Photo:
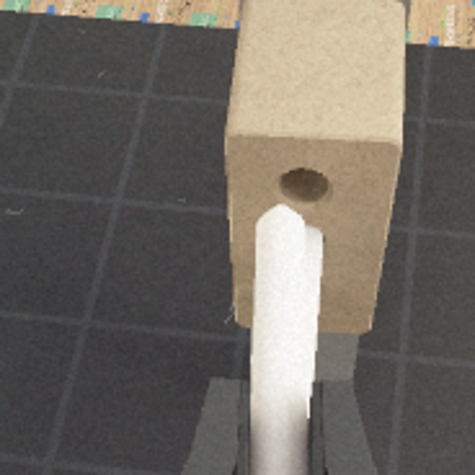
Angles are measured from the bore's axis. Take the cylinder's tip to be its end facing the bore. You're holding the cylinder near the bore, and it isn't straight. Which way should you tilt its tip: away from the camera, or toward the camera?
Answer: toward
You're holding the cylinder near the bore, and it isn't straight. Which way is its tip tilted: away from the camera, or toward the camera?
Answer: away
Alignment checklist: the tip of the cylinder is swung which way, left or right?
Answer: left
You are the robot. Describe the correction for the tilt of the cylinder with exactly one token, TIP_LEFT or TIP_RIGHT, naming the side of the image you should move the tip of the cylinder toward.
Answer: TIP_RIGHT
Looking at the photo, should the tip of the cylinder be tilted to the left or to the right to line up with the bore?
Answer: To the right.
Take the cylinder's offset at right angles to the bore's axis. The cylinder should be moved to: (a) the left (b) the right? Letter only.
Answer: b
